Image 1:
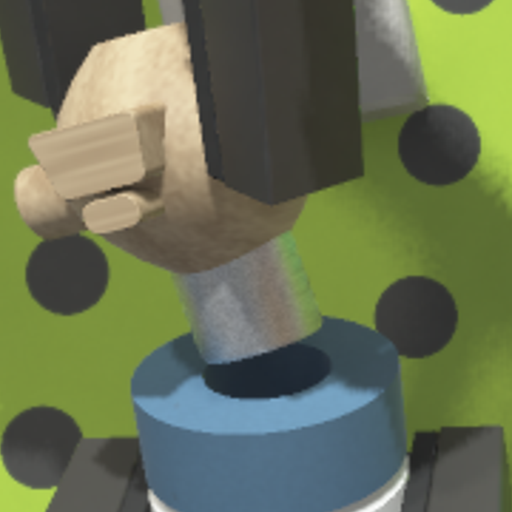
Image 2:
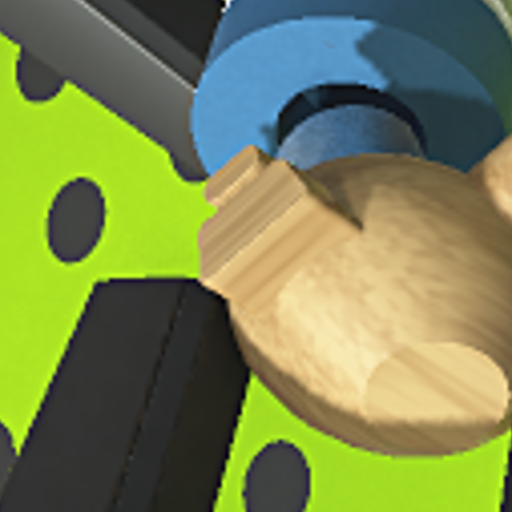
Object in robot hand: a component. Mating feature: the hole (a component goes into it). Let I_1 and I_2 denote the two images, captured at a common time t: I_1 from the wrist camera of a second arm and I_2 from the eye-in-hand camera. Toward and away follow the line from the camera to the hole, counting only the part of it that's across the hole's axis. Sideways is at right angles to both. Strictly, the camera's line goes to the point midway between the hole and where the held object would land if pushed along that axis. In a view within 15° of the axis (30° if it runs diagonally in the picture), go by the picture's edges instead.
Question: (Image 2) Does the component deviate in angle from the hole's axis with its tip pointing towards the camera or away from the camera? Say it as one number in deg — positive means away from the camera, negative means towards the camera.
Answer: 9

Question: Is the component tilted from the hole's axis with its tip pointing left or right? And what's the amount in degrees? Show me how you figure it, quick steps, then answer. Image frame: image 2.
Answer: Tip at [346, 162]
30 mm back along its center line: [437, 396]
If it were straight, that would be at [277, 432]
The difference has a component of 146.0 px right
At about 14.68 px/mm, that's 146.0 / 14.68 = 9.9 mm
Its rear end leans asin(9.9 / 30) = 19° that way, so its tip points left
=> left, 19°

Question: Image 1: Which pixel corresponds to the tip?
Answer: [264, 343]

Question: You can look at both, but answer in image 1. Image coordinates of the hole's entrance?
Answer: [267, 370]

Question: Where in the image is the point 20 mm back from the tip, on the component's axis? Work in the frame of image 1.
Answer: [189, 140]

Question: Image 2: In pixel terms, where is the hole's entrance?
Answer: [351, 139]

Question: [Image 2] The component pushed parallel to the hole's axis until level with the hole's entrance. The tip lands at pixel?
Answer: [352, 140]

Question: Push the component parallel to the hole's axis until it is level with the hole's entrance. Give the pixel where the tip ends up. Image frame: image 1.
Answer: [268, 369]

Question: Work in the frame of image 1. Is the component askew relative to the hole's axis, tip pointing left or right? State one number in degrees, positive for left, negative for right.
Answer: -12

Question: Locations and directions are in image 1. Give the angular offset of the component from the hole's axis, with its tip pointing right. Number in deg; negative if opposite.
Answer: 12
